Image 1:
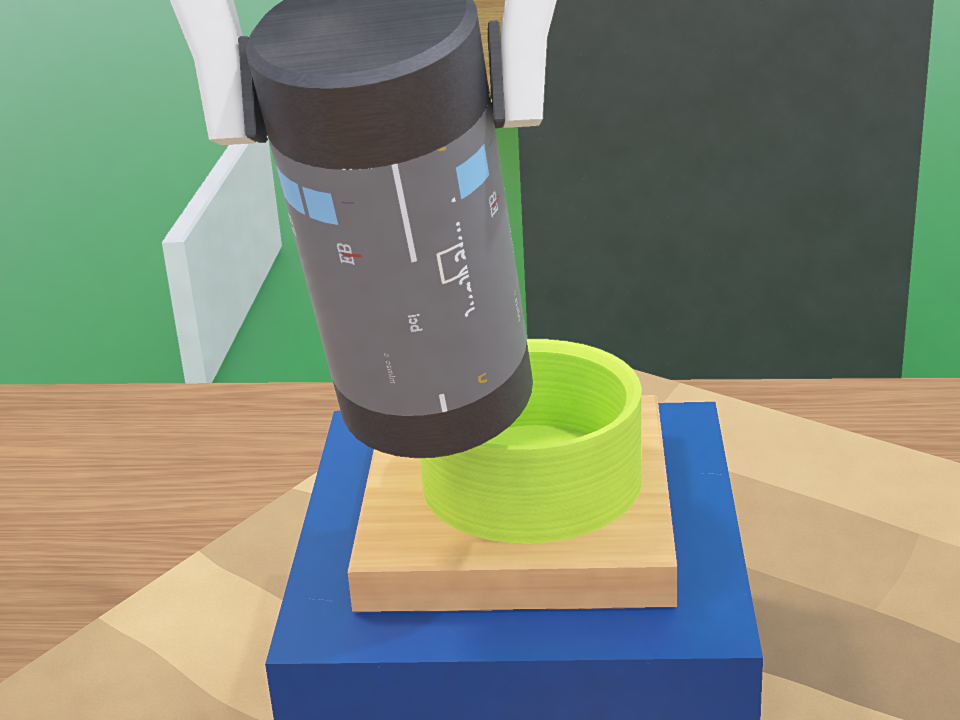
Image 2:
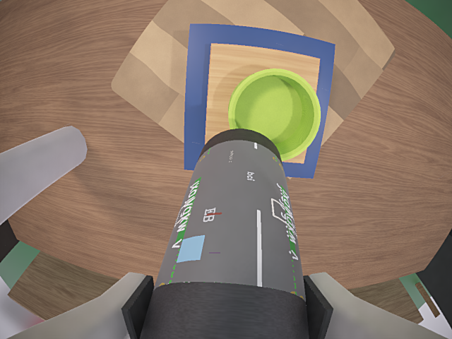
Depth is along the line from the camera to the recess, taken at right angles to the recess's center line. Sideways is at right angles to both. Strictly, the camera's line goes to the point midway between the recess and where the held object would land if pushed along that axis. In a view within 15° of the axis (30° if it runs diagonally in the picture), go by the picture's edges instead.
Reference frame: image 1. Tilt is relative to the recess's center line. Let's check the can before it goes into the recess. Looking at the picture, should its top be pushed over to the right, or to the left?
Right

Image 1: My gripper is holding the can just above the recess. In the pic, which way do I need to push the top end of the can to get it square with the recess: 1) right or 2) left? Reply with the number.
1

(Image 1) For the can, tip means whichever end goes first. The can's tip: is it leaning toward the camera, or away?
away

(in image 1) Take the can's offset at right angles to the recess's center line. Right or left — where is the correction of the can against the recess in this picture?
Right

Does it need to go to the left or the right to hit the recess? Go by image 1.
right

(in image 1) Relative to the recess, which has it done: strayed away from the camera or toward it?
toward

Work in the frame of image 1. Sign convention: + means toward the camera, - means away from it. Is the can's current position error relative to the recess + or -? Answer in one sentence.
The error is +.

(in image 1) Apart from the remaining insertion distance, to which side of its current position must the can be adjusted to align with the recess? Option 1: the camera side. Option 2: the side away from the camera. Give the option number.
2
